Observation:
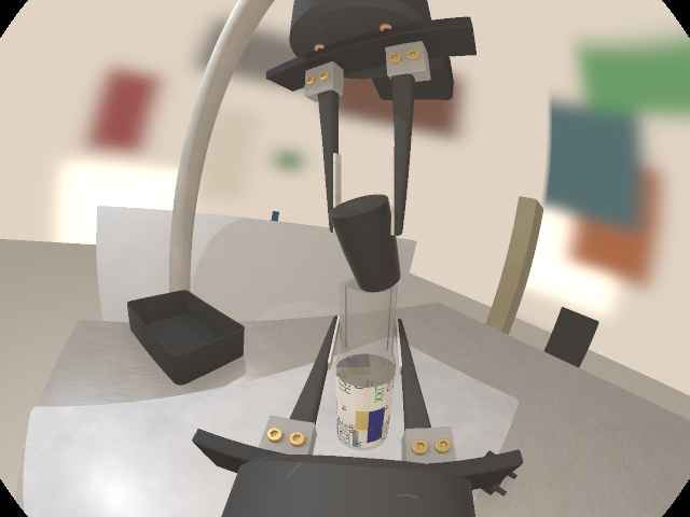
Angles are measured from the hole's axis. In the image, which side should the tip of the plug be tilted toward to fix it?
Left
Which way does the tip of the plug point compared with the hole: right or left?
Right
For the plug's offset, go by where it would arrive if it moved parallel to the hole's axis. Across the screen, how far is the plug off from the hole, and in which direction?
5.3 mm to the right
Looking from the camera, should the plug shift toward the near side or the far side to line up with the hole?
Far side
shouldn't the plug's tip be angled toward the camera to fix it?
yes
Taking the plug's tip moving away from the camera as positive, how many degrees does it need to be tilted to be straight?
-19°
